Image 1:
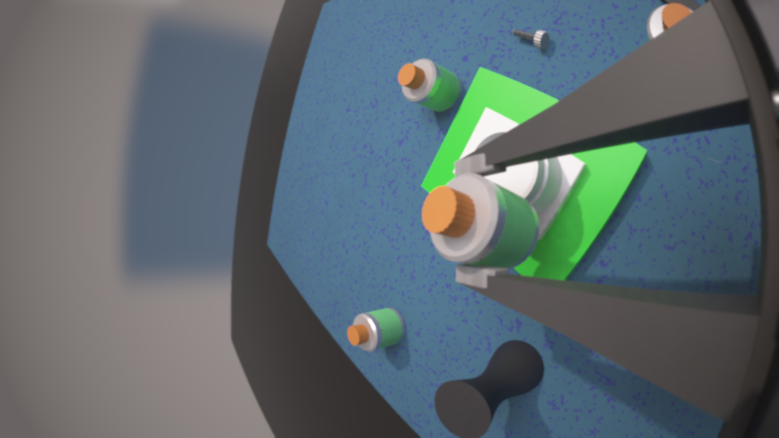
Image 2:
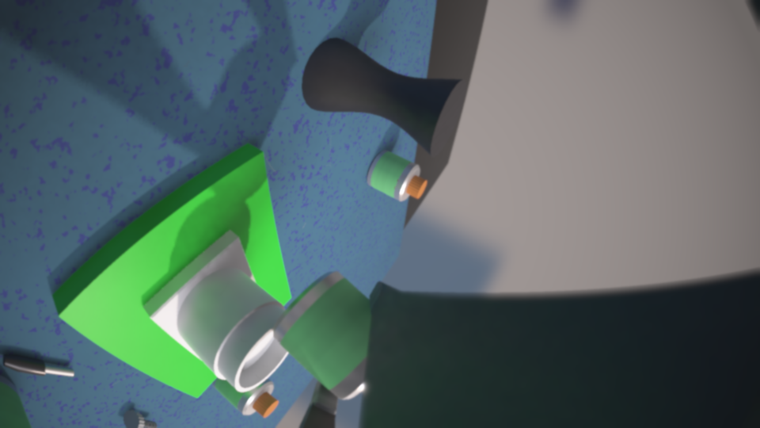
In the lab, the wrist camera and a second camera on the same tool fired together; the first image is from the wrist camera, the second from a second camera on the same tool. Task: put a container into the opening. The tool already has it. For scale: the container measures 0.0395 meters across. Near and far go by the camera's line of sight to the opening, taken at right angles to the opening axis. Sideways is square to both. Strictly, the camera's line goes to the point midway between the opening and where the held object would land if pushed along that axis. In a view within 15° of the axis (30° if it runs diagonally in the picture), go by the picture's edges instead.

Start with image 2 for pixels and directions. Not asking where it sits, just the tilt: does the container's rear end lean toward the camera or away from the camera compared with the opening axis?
away
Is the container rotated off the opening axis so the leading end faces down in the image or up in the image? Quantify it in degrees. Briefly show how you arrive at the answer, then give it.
Leading end at (303, 301)
30 mm back along its center line: (356, 351)
If it were straight, that would be at (363, 342)
The difference has a component of 9.2 px down in the image
At about 2.42 px/mm, that's 9.2 / 2.42 = 3.8 mm
Its rear end leans asin(3.8 / 30) = 7° that way, so its leading end points up in the image
Answer: up, 7°
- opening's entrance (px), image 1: (499, 167)
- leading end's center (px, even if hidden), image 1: (507, 232)
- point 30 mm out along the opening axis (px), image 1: (470, 158)
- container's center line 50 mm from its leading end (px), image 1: (442, 210)
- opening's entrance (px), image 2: (268, 356)
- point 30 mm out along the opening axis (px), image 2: (319, 395)
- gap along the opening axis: 4.2 mm
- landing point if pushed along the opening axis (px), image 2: (295, 296)
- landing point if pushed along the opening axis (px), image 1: (511, 232)
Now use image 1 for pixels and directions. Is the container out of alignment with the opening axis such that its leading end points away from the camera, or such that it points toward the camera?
toward
